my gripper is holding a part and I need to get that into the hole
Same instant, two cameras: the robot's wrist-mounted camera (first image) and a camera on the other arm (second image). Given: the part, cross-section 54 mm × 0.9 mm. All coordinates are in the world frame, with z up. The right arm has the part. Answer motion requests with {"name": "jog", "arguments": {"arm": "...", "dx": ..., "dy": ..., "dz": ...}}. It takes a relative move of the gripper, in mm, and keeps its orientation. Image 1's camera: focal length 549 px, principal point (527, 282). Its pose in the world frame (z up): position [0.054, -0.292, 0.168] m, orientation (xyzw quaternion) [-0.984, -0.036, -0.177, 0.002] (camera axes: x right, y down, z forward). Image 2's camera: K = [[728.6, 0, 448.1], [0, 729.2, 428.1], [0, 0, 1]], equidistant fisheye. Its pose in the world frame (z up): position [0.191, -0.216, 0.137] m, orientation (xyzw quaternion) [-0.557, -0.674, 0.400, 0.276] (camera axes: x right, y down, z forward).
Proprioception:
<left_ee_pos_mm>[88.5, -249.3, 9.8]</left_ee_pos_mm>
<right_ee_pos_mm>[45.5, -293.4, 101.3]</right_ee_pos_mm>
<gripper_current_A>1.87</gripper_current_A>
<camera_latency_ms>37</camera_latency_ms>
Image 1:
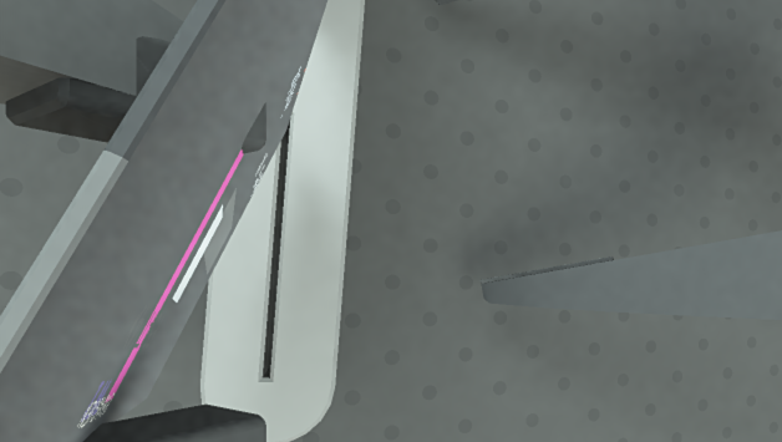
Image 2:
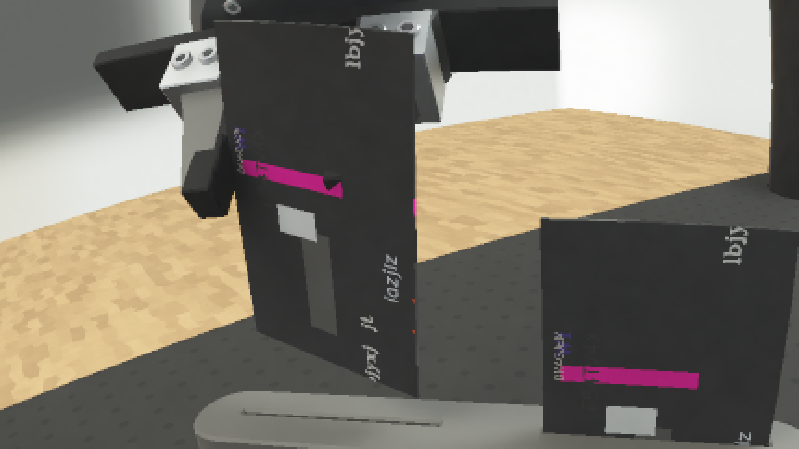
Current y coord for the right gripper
-293.4

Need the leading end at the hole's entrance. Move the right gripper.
{"name": "jog", "arguments": {"arm": "right", "dx": 8.4, "dy": 2.6, "dz": -11.4}}
